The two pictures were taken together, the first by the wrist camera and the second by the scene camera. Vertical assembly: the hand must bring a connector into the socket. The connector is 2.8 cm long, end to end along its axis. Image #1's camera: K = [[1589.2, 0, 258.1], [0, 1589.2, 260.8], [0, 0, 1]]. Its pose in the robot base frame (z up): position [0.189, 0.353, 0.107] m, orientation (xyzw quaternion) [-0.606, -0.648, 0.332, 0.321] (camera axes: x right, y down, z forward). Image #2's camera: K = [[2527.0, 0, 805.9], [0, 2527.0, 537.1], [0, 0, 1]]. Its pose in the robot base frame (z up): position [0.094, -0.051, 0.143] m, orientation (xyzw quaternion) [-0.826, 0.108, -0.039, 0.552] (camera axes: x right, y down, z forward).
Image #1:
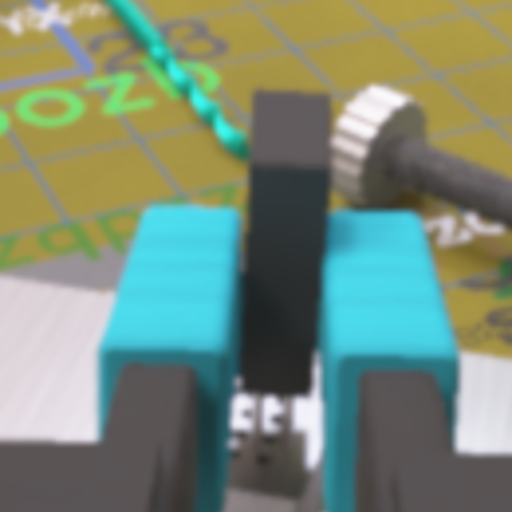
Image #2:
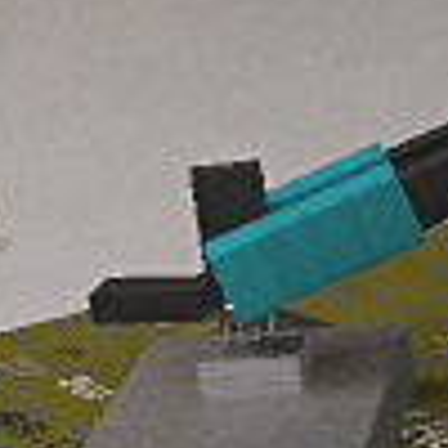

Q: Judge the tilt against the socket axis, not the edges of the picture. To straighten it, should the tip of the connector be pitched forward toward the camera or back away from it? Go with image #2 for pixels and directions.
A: The tip should be pitched back away from the camera.
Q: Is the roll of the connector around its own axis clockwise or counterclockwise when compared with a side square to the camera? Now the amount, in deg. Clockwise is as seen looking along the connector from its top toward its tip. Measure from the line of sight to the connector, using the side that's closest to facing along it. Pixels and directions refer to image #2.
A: Can't tell exactly from this view: somewhere between 24 degrees clockwise and 15 degrees counterclockwise. A closer look or another angle would help.
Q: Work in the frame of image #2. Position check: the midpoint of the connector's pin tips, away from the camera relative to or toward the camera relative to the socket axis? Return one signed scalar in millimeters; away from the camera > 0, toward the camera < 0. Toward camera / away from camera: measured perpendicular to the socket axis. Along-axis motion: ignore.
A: +1.1
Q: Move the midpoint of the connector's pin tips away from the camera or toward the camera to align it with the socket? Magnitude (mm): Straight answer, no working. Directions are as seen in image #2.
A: 1.1 mm toward
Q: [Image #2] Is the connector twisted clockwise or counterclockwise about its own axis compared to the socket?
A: Counterclockwise
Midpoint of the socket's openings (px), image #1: (259, 426)
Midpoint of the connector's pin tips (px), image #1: (272, 415)
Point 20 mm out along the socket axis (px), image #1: (262, 231)
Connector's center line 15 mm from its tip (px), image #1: (281, 270)
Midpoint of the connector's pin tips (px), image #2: (250, 339)
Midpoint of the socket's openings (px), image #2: (252, 348)
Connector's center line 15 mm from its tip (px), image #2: (237, 248)
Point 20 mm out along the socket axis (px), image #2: (234, 228)
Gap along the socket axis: 1.2 mm
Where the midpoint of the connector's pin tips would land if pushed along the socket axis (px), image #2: (251, 346)
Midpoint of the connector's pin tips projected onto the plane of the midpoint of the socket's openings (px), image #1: (271, 426)
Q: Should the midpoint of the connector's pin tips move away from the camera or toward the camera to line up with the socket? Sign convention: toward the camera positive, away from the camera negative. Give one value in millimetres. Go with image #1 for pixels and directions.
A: 0.0
